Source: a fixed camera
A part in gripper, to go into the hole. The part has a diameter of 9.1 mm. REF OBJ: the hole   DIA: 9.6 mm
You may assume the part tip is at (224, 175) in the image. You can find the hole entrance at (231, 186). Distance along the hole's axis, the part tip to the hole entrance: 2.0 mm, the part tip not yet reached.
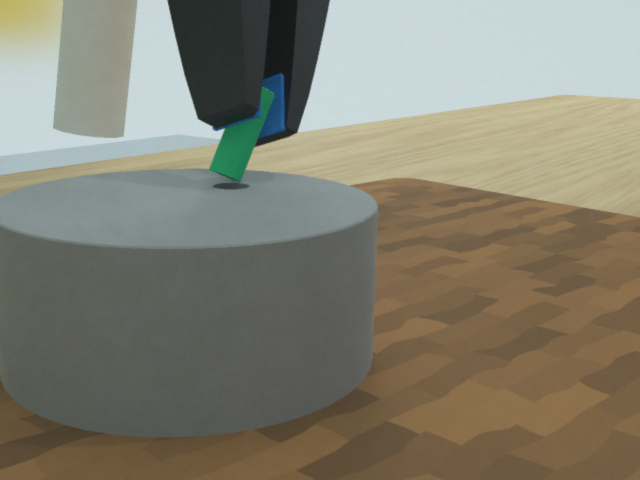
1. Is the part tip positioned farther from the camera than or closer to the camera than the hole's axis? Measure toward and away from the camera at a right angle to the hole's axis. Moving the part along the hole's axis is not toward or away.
farther
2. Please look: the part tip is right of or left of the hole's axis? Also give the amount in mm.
1.7 mm left
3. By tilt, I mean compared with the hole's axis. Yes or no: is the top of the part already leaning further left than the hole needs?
no
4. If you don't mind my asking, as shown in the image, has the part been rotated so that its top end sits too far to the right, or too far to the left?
Its top end sits 22° too far to the right.
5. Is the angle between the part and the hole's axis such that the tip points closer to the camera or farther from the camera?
closer
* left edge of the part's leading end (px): (208, 169)
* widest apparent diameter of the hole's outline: 37 px
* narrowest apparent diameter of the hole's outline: 7 px
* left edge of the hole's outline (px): (212, 186)
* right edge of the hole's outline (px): (249, 186)
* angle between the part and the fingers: 28°
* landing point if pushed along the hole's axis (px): (224, 183)
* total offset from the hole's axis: 4.5 mm
